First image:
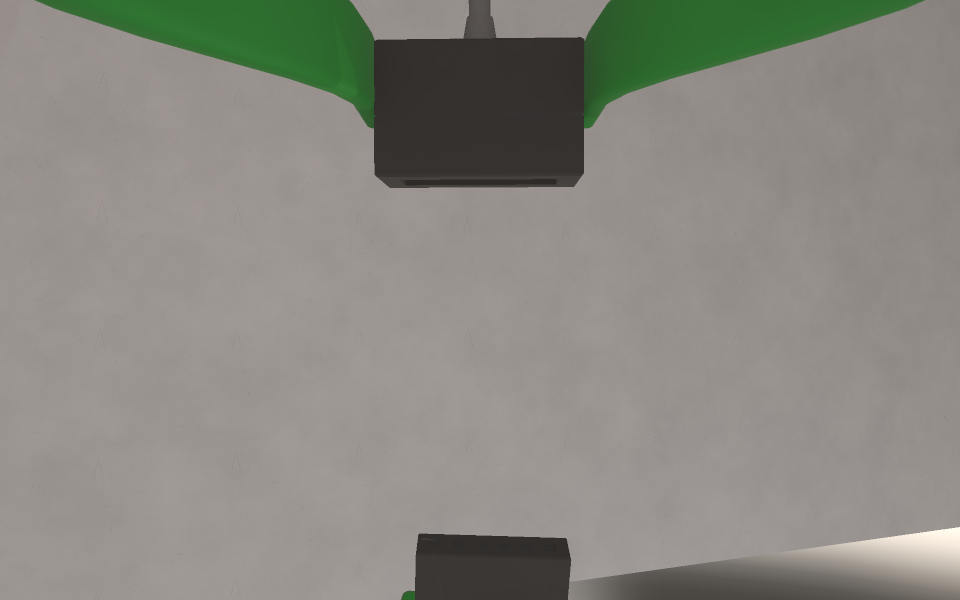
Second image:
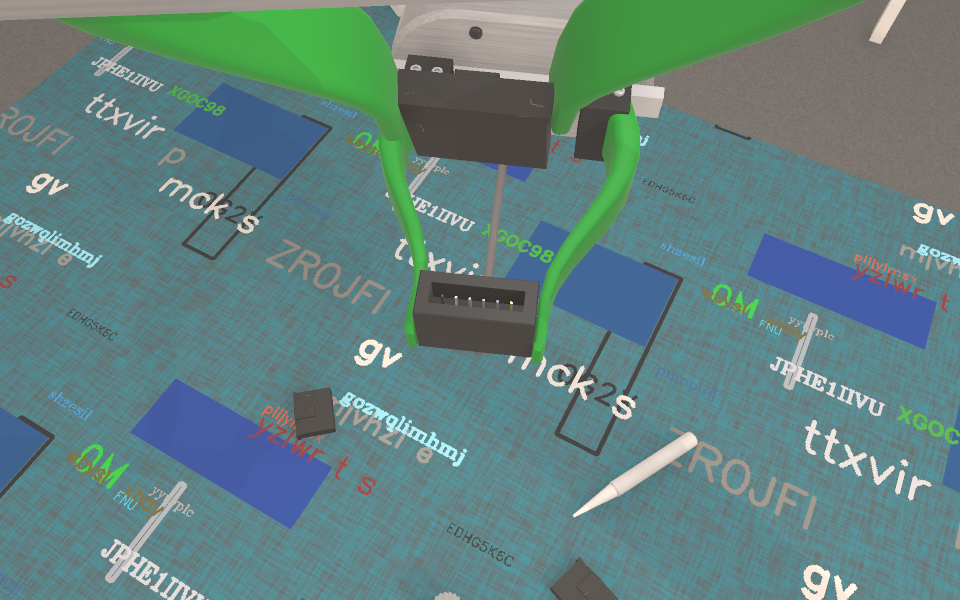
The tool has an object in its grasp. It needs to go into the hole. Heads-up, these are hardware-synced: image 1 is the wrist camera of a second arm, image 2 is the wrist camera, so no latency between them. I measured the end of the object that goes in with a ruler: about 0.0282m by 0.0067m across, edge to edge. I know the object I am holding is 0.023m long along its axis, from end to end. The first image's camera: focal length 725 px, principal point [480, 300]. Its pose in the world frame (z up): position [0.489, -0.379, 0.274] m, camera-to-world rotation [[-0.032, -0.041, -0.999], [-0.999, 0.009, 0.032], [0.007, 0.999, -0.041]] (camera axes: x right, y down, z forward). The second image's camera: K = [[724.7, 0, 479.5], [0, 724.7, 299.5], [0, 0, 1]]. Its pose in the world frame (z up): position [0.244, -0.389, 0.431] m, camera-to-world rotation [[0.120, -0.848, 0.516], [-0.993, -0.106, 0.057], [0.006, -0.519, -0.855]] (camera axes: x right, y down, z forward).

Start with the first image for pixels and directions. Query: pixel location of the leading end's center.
[493, 545]

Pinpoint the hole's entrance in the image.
[480, 182]

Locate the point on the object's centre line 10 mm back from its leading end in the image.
[490, 591]

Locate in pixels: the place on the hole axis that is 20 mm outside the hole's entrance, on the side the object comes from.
[480, 290]

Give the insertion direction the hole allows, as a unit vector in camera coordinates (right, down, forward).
[0.00, -1.00, -0.02]

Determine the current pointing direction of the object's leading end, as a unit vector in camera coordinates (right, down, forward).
[0.04, -0.96, -0.27]

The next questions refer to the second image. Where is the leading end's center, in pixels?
[483, 148]

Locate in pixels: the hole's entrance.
[476, 296]

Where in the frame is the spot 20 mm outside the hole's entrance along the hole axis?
[475, 262]

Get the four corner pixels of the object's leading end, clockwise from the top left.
[423, 128], [550, 141], [546, 169], [417, 156]

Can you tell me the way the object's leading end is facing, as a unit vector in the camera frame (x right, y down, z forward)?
[0.09, 0.24, 0.97]

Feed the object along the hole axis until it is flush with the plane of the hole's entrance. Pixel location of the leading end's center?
[485, 295]

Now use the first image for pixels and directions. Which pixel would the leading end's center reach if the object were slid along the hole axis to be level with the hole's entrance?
[493, 181]

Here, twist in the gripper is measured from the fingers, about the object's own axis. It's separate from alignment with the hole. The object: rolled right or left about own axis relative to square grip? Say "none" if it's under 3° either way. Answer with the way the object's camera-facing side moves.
right

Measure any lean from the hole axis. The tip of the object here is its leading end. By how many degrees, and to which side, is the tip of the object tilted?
3° to the right

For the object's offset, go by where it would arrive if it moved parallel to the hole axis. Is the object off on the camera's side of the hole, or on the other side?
the camera's side

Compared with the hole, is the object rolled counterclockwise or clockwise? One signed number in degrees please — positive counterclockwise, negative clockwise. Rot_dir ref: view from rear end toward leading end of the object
-3

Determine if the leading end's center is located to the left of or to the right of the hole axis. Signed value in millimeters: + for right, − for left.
2.4

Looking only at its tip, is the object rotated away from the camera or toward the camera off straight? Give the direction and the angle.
Toward the camera, 15°
